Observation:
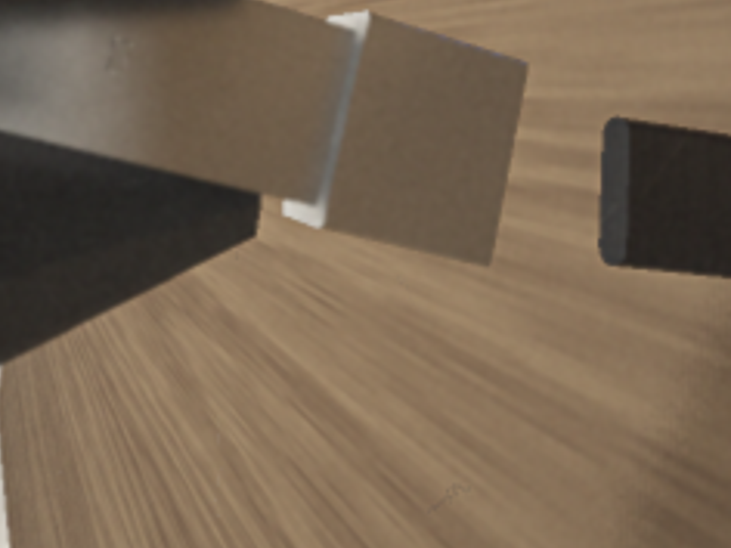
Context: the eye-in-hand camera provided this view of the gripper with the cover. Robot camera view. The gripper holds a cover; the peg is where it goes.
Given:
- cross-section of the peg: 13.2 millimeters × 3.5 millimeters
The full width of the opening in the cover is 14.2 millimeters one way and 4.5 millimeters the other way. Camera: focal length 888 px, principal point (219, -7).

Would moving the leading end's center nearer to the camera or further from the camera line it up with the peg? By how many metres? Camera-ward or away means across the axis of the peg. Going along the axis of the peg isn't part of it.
0.0042 m nearer
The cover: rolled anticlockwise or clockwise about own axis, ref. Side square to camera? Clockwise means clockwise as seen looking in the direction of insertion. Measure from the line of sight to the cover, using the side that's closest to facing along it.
Anticlockwise
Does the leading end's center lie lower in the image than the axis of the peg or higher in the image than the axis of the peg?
Higher
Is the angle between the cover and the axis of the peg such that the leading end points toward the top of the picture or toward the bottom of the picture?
Down
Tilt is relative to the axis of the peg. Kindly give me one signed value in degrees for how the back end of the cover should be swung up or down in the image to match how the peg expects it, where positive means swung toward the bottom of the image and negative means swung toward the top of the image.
+6.5°
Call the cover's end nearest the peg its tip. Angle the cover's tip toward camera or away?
toward
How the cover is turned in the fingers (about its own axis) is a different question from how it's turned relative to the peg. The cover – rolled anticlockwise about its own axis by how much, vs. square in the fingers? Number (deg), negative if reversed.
21.5
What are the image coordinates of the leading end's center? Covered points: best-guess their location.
(483, 159)
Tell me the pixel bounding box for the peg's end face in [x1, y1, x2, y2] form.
[598, 117, 629, 265]
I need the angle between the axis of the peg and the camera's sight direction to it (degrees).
49.9
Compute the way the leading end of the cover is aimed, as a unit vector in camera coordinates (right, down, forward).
[0.92, 0.28, 0.27]
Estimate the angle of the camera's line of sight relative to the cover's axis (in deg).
55.5
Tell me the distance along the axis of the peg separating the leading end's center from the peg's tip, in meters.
0.0107
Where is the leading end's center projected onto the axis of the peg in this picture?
(509, 176)
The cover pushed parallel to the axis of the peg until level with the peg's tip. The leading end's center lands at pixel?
(583, 172)
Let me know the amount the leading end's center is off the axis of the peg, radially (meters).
0.0043
